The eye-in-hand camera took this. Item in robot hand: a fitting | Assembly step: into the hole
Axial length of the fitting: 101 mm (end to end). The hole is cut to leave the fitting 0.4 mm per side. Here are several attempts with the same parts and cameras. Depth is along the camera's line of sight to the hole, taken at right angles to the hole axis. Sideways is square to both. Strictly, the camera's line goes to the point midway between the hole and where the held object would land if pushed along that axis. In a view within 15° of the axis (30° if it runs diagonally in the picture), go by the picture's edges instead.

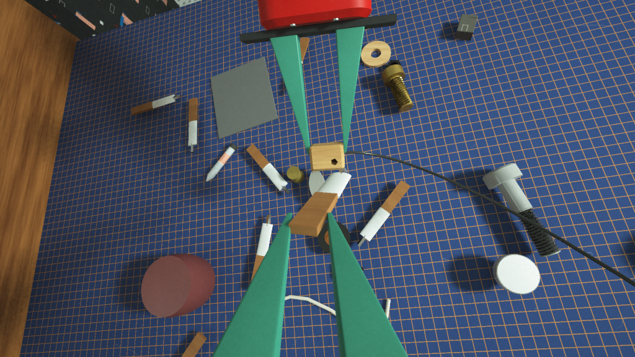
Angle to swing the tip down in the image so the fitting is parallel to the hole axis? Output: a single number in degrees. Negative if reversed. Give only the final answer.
0

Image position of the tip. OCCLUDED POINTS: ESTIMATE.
(344, 170)

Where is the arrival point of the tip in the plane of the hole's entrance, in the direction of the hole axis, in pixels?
(344, 160)

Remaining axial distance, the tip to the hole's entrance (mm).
Hard to tell from nearly end-on: probably 27 to 54 mm. A look from the side would help.

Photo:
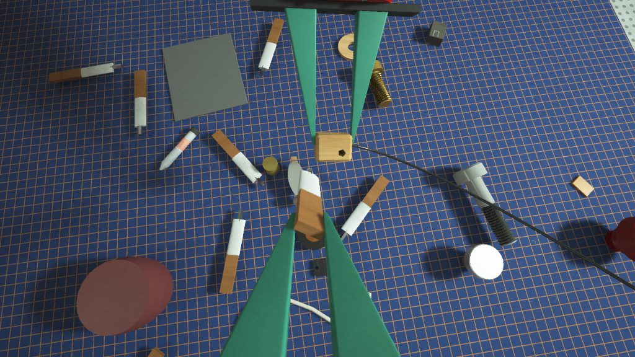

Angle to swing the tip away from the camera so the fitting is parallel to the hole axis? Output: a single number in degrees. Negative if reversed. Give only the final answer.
-4

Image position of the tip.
(309, 170)

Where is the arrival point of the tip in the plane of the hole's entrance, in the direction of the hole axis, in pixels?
(307, 165)

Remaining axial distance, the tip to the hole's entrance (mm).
Hard to tell at this size: probably 10 to 35 mm. A closer look would settle it.

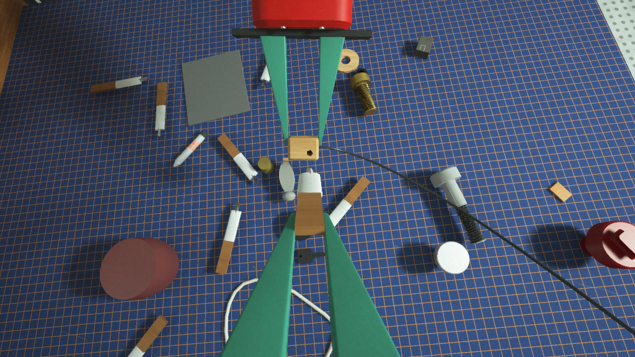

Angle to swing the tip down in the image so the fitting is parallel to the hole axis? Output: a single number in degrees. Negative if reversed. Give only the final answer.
0

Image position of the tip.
(309, 170)

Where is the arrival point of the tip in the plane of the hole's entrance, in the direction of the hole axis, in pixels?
(309, 153)

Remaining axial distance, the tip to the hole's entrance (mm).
Hard to tell from nearly end-on: probably 57 to 87 mm. A look from the side would help.

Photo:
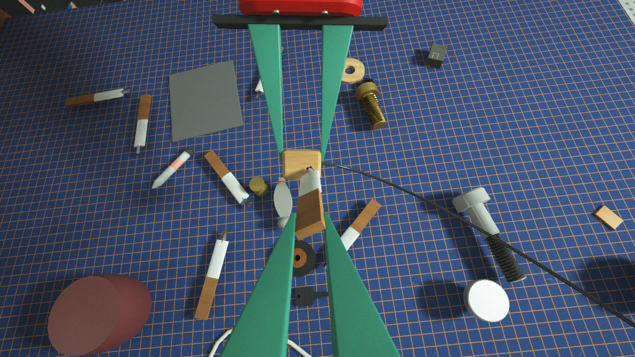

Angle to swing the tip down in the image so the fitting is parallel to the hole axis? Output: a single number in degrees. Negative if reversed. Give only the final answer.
+5

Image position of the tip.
(309, 170)

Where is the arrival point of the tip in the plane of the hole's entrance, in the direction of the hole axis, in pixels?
(309, 170)

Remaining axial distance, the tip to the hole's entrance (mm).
Hard to tell from nearly end-on: probably 0 to 20 mm. A look from the side would help.

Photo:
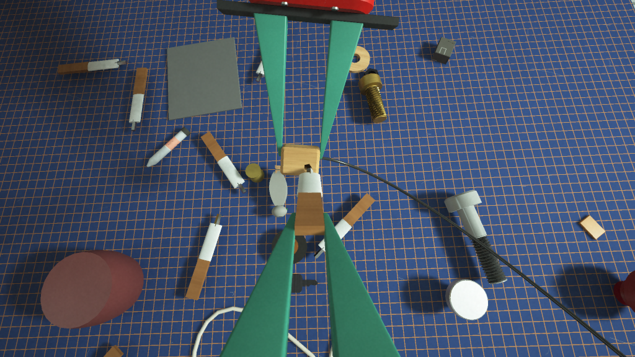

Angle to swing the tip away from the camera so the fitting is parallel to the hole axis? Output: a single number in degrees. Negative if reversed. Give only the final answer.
0

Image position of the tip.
(309, 170)

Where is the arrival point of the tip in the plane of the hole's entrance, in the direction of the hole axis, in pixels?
(309, 169)

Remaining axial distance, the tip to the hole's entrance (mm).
Hard to tell at this size: probably 0 to 21 mm. A closer look would settle it.

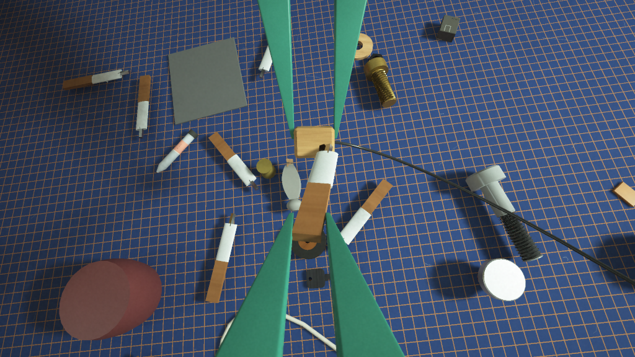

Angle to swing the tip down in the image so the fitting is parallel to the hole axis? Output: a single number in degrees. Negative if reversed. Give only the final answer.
+16

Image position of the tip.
(329, 146)

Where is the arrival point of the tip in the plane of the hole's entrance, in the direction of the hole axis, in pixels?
(329, 146)

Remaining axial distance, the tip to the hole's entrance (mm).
Hard to tell from nearly end-on: probably 0 to 18 mm. A look from the side would help.

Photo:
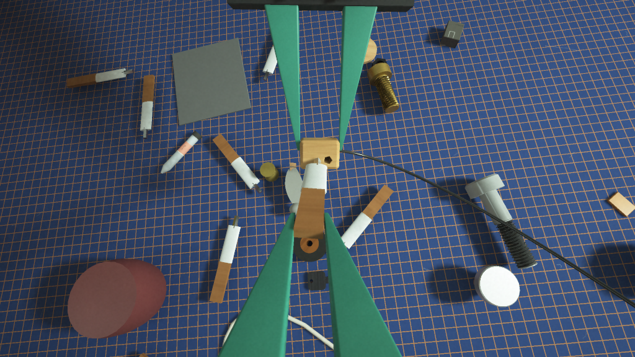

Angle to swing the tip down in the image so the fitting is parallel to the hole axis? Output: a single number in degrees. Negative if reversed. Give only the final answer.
+6

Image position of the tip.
(317, 160)

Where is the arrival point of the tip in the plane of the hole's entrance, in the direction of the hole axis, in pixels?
(317, 160)

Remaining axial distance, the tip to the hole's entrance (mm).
Hard to tell from nearly end-on: probably 0 to 17 mm. A look from the side would help.

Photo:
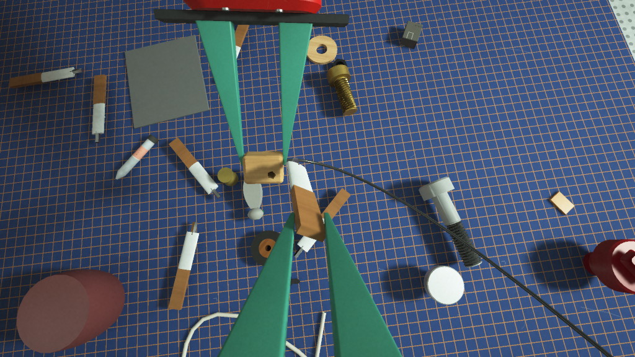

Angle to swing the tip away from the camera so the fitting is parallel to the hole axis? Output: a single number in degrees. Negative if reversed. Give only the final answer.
+3

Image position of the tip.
(295, 160)

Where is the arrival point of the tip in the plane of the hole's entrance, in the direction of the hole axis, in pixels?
(295, 160)

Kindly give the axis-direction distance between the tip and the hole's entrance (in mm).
0.4 mm
